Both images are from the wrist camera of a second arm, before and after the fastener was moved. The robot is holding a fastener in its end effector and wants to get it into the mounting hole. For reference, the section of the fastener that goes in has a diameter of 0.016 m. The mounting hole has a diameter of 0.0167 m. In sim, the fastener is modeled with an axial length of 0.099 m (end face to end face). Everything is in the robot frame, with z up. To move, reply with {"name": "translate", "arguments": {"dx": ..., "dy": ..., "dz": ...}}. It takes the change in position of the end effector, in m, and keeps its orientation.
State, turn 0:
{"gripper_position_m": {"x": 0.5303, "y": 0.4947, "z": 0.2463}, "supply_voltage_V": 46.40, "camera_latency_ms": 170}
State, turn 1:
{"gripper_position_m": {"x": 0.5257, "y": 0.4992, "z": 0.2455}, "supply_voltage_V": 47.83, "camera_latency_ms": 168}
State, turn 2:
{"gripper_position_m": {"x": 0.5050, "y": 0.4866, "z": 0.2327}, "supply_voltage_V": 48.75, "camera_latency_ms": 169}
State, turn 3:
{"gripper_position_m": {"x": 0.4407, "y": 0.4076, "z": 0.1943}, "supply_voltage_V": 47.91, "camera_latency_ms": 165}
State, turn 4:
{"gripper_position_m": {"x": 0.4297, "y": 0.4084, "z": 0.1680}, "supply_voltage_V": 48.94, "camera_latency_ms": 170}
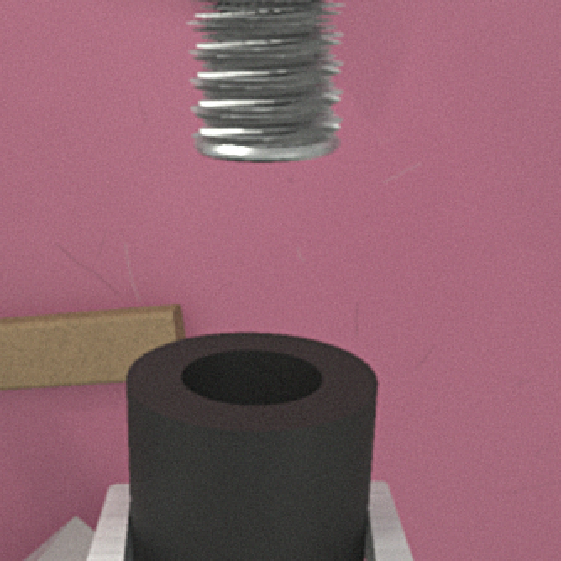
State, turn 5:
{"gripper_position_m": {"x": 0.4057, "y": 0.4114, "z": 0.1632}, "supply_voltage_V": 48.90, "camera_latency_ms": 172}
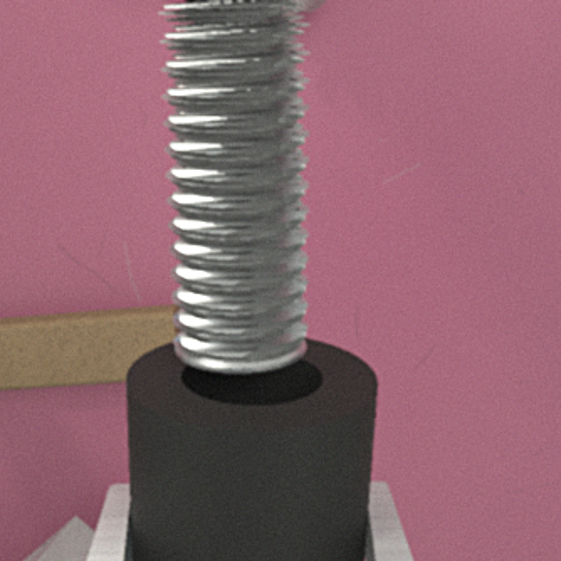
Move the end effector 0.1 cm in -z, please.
{"name": "translate", "arguments": {"dx": 0.0000, "dy": 0.0000, "dz": -0.0010}}
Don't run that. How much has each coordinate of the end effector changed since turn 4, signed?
{"x": -0.0240, "y": 0.0030, "z": -0.0048}
